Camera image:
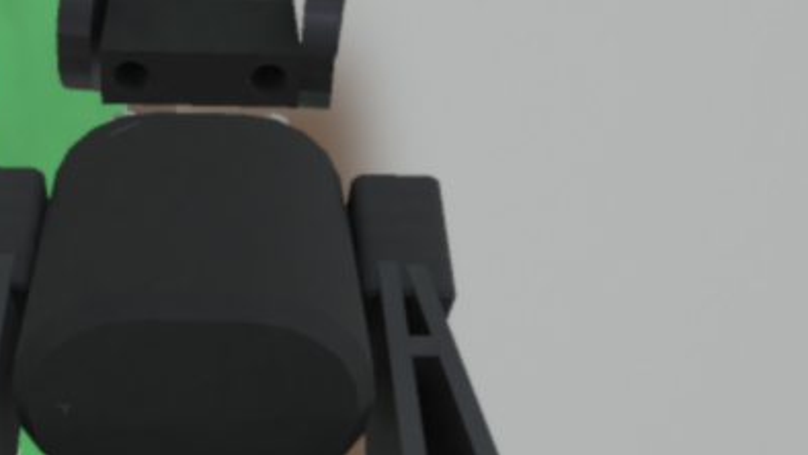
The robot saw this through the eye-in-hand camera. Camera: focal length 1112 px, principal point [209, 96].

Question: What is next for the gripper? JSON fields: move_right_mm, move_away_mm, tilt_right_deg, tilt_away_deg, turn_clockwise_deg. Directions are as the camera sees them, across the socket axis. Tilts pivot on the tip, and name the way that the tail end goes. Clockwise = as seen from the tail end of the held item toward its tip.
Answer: {"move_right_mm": 0.0, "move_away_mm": 0.0, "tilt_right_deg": 0, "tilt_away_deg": 0, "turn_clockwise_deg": 0}
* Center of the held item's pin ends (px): [199, 124]
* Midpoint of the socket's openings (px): [200, 79]
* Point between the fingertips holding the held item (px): [197, 209]
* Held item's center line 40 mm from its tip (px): [194, 341]
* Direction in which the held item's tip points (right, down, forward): [0.00, -0.51, 0.86]
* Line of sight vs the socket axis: 30°
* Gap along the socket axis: 11.7 mm
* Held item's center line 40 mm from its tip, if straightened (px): [194, 341]
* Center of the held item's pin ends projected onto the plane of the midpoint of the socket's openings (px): [200, 79]
